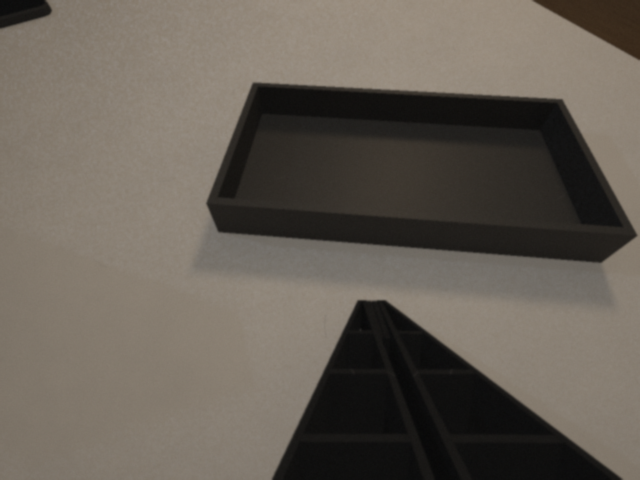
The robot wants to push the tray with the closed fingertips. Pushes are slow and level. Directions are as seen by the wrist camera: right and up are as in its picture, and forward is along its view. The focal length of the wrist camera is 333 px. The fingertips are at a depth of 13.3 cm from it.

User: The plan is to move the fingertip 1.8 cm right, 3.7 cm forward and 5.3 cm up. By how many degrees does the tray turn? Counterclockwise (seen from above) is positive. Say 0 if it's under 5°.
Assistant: 0
